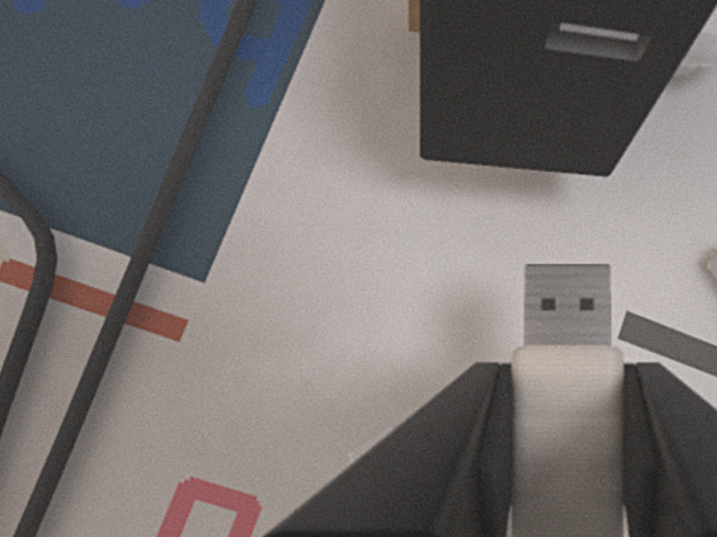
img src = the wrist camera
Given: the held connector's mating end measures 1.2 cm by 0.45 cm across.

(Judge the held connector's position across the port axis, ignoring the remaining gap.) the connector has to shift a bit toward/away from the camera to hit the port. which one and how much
toward, 14.9 mm

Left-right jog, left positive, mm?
-4.4 mm

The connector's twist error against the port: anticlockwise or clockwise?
The twist error is anticlockwise.
